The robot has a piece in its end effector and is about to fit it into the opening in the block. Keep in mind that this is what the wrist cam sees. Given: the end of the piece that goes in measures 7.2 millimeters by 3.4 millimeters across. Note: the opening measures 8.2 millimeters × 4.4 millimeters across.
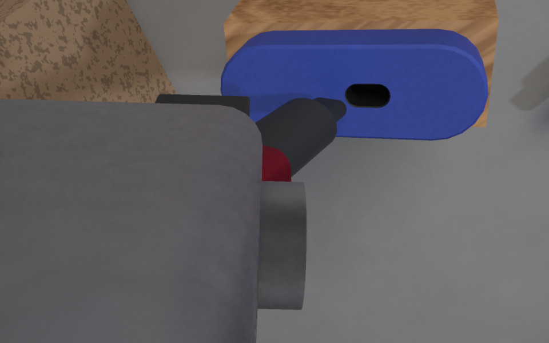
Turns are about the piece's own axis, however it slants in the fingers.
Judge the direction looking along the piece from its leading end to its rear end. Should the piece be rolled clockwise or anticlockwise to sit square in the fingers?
Anticlockwise
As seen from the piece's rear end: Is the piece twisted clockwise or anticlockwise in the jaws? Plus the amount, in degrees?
Anticlockwise, 5.6°
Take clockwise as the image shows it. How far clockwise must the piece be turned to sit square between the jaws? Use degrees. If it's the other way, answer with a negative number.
5.6
